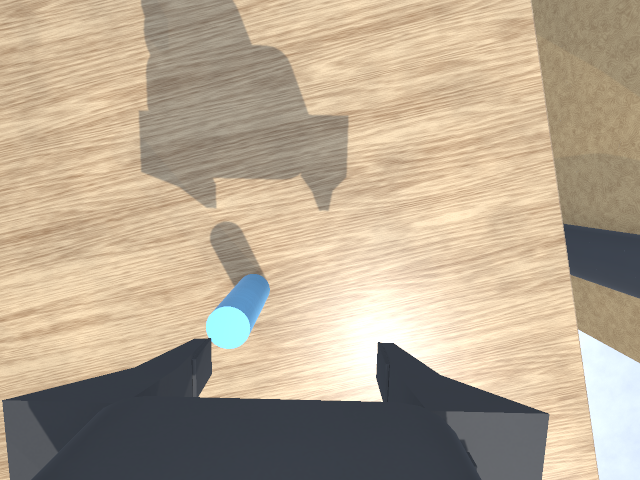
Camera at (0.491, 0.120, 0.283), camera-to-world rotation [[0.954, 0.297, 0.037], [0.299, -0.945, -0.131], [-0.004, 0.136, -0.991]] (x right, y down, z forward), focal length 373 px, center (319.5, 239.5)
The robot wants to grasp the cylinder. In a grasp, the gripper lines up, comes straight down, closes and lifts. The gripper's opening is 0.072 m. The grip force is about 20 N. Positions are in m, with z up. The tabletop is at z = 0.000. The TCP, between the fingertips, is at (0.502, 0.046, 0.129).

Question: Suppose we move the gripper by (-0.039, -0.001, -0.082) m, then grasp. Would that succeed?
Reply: Yes.

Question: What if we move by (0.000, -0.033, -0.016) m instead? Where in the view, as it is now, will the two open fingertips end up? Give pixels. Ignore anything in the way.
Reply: (204, 401) and (350, 405)

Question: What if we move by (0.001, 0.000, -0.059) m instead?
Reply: (242, 312) and (363, 315)

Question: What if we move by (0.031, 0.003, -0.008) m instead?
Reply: (284, 361) and (440, 365)

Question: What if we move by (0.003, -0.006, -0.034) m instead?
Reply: (233, 339) and (369, 343)

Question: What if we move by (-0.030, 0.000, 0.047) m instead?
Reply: (72, 395) and (306, 401)

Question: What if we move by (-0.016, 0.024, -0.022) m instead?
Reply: (205, 281) and (354, 285)

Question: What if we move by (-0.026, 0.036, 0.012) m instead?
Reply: (163, 266) and (348, 271)

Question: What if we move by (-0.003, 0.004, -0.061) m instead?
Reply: (237, 303) and (358, 306)
